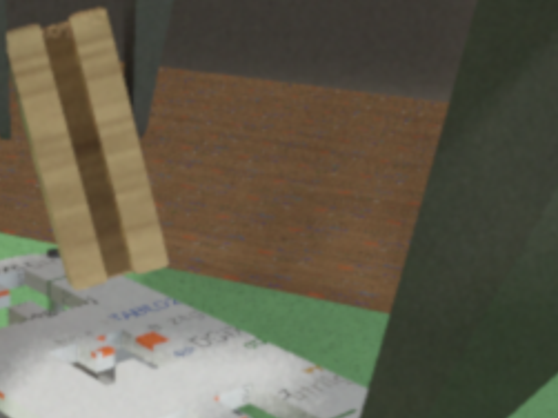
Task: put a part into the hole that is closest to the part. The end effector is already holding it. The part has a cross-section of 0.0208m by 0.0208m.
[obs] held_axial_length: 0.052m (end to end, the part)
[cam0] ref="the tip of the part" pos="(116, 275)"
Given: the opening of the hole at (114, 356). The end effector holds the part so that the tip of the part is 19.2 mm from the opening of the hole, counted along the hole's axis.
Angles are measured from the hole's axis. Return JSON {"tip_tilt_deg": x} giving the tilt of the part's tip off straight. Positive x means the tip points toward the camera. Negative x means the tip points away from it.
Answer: {"tip_tilt_deg": 15}

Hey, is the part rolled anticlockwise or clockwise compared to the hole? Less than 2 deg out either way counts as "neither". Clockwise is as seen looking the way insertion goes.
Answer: clockwise

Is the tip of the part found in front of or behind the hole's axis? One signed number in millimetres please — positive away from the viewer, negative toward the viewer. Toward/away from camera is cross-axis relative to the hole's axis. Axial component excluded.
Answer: 0

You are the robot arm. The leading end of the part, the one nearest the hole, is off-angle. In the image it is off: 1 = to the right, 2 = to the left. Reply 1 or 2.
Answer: 1

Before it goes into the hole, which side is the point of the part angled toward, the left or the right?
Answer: It's angled toward the right.
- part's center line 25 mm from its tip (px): (86, 159)
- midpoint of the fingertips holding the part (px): (69, 132)
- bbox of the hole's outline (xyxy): [54, 329, 174, 385]
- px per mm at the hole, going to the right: 4.3
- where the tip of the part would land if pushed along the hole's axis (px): (116, 355)
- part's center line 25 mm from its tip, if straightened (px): (117, 159)
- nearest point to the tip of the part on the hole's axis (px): (115, 276)
